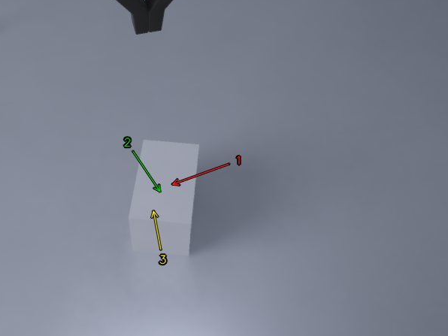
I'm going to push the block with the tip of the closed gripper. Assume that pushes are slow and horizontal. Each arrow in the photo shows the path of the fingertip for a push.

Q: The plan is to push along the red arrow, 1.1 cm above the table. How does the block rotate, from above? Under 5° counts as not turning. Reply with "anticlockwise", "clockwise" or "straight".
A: anticlockwise
